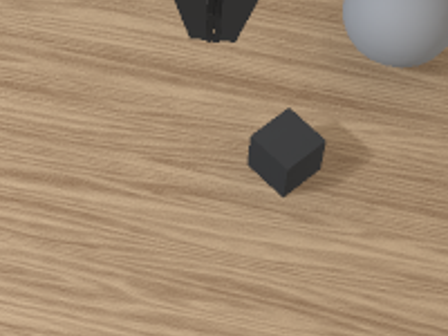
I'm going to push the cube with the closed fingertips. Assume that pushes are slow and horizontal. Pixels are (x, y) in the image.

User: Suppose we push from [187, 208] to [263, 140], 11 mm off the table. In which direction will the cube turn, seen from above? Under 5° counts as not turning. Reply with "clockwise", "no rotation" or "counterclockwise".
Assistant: clockwise
